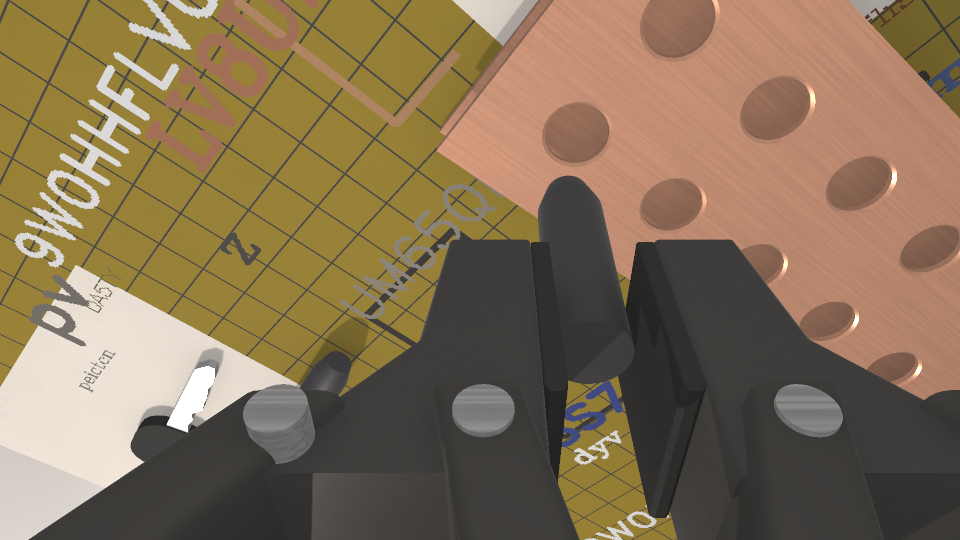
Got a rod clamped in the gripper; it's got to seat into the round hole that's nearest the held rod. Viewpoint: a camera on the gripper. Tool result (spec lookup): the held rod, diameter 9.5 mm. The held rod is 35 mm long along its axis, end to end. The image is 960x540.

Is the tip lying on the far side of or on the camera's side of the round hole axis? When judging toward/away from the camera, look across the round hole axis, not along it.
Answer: camera's side

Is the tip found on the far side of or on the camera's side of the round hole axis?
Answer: camera's side

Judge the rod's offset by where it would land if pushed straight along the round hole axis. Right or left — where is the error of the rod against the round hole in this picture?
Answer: Left

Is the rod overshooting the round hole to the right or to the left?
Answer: left

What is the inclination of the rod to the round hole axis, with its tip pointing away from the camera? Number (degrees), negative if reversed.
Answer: 0.6
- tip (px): x=567, y=194
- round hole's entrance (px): x=577, y=135
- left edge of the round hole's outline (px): x=545, y=143
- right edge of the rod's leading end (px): x=588, y=189
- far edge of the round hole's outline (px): x=583, y=163
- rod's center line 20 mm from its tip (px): x=578, y=271
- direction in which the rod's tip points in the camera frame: [0.03, -0.58, 0.81]
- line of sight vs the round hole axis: 25.9°
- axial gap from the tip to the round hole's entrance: 21.6 mm
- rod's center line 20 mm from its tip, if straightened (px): x=581, y=272
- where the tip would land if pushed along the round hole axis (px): x=556, y=134
